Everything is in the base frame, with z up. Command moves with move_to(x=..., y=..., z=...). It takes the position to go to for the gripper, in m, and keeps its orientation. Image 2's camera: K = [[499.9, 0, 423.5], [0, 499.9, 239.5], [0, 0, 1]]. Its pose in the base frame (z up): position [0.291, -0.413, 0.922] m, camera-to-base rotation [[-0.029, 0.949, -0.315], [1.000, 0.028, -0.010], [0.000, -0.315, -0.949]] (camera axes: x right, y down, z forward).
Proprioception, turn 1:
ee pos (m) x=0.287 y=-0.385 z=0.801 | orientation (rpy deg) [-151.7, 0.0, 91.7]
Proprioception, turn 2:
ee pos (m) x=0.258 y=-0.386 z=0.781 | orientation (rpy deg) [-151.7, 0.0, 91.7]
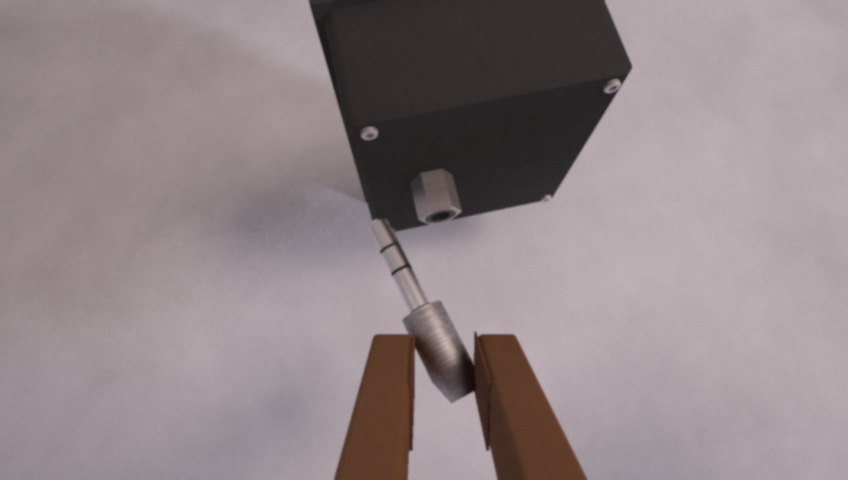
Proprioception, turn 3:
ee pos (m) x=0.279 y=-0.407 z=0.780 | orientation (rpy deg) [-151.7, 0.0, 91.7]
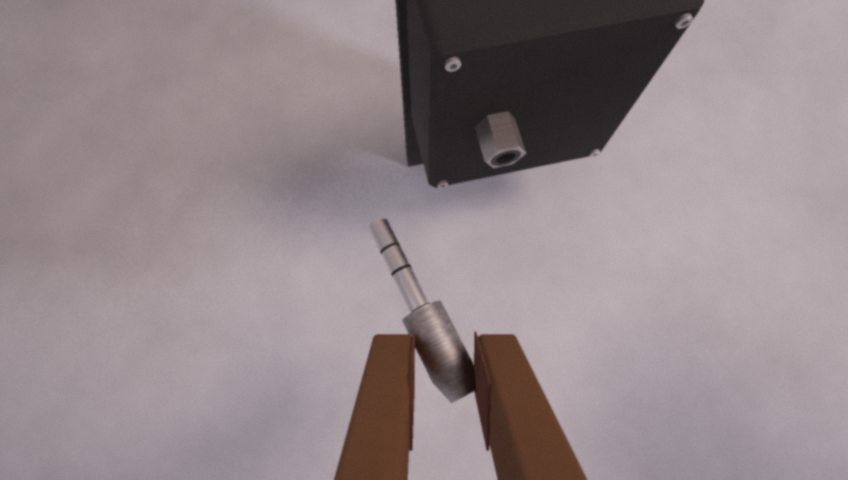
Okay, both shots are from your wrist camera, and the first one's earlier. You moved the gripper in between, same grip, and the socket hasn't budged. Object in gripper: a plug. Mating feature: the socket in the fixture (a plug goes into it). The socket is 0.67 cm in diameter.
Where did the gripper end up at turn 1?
x=0.287 y=-0.385 z=0.801

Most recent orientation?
[-151.7, 0.0, 91.7]

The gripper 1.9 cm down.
move_to(x=0.279, y=-0.407, z=0.761)
